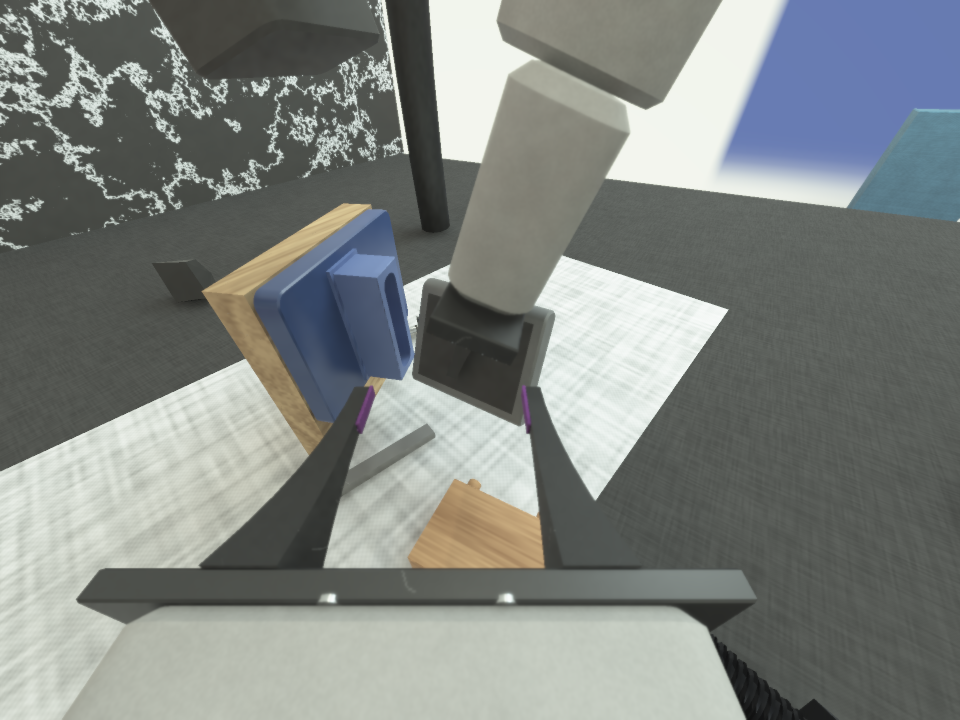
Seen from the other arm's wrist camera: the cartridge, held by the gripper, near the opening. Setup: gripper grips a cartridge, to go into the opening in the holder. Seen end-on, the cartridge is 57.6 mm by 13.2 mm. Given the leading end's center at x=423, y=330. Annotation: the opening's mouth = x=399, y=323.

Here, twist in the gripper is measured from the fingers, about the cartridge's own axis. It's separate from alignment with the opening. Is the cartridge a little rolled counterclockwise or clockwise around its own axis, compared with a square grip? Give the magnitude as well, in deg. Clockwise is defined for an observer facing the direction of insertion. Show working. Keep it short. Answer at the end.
Across its leading end, its midline runs from x=417, y=376 to x=430, y=279
Square in the fingers, that would run from x=431, y=367 to x=414, y=284
So it's rolled about 25° clockwise
Final answer: Clockwise, 25 deg
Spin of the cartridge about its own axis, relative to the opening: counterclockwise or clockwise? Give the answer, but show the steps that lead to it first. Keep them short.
Across its leading end, its midline runs from x=417, y=376 to x=430, y=279
Matched to the opening, that would run from x=431, y=368 to x=414, y=284
So it's rolled about 25° clockwise
Final answer: Clockwise
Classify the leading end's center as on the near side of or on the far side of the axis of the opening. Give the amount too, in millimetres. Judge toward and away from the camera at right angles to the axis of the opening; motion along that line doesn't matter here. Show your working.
Leading end at x=423, y=330, opening at x=399, y=323
Gap along the axis ≈ 14.3 mm
Pushed straight in, it lands at x=399, y=328
Its miss has a component of 0.7 px to the far side
Scale that way ≈ 0.74 px/mm
Offset = 0.7 / 0.74 = 0.9 mm
Final answer: Far side, 0.9 mm
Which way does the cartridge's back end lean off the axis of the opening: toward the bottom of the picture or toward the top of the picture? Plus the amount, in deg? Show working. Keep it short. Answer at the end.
Leading end at x=423, y=330
50 mm back along its center line: x=503, y=359
If it were straight, that would be at x=514, y=340
The difference has a component of 19.5 px toward the bottom of the picture
At about 1.99 px/mm, that's 19.5 / 1.99 = 9.8 mm
Its back end leans asin(9.8 / 50) = 11° that way, so its leading end points toward the top of the picture
Final answer: Down, 11 deg
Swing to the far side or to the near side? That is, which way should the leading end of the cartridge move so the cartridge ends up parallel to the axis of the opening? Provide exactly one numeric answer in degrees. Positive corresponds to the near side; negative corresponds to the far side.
+18
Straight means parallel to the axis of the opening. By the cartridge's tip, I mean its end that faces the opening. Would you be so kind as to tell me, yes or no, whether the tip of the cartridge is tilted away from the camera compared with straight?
Yes
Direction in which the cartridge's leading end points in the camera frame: [-0.85, -0.32, 0.43]
